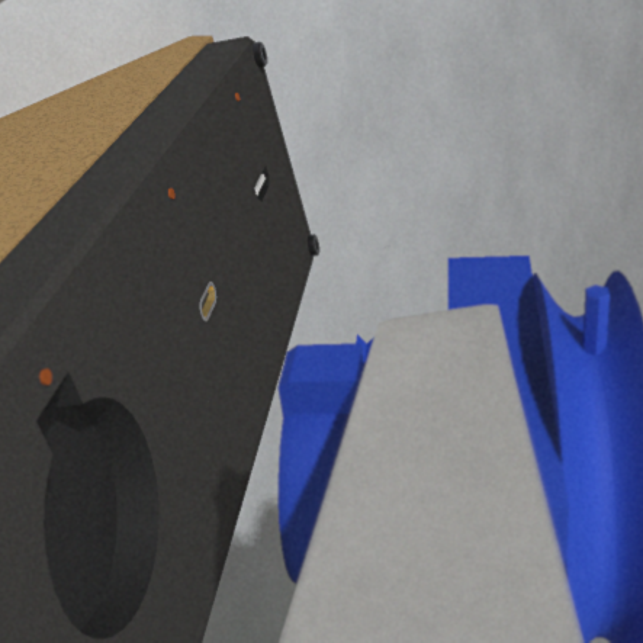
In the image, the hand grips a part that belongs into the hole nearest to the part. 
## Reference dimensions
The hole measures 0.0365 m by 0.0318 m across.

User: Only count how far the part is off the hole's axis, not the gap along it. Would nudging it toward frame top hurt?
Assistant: Yes

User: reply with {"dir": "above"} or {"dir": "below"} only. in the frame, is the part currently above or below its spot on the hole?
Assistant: {"dir": "above"}

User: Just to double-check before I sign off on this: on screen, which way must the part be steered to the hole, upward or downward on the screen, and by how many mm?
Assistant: Downward, 1.8 mm

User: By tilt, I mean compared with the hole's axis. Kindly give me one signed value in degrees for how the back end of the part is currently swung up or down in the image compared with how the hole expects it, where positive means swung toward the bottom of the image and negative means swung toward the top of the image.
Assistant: +6.0°

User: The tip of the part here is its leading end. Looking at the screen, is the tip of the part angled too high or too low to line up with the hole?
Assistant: Too high

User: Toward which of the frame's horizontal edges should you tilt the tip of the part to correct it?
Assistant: Toward the bottom edge

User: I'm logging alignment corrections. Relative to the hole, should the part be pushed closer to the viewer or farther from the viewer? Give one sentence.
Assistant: It should be pushed closer to the viewer.

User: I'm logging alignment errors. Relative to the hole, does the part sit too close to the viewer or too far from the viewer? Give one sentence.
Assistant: It sits too far from the viewer.

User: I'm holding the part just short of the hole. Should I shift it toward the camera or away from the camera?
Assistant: I should shift it toward the camera.

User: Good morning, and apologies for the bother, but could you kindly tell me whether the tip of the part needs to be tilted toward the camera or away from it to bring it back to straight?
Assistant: Away

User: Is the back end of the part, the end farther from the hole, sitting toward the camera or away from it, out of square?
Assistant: Away from it
